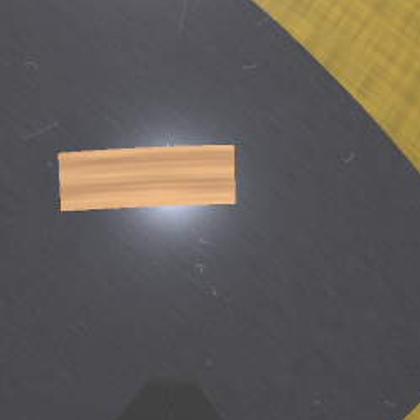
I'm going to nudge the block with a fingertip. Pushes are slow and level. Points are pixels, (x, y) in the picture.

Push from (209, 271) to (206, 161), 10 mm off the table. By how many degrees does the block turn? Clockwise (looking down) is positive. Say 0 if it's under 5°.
-28
